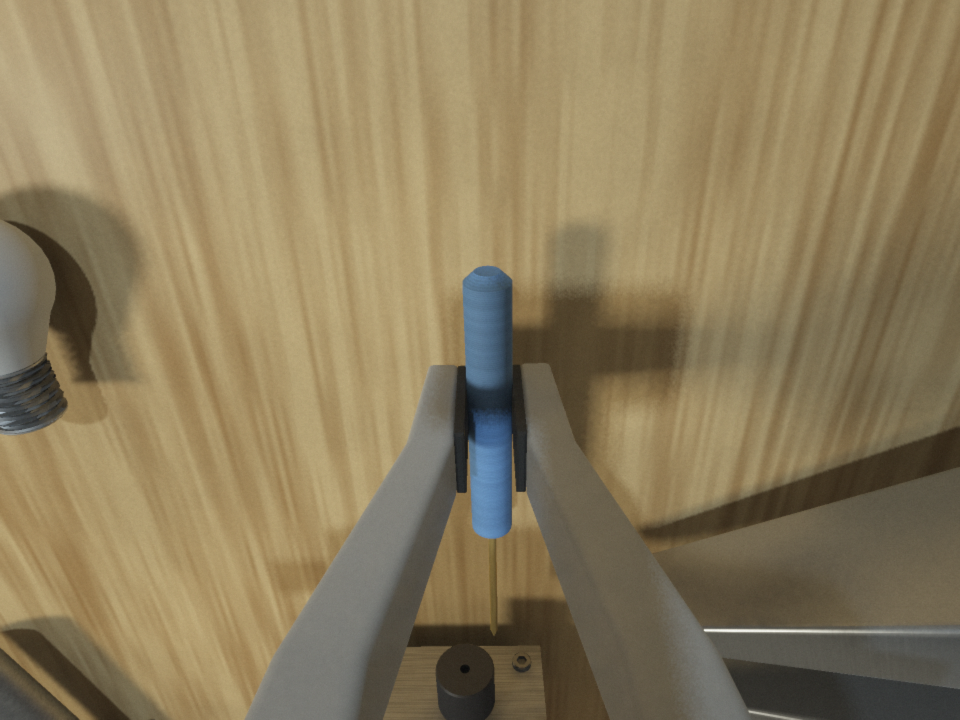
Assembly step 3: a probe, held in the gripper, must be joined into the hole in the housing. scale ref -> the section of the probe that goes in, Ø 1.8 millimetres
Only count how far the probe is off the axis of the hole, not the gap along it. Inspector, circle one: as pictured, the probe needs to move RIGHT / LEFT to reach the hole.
Left
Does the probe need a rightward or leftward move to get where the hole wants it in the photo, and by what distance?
Leftward, 7.6 mm
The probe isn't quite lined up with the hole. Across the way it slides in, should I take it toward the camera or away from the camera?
toward
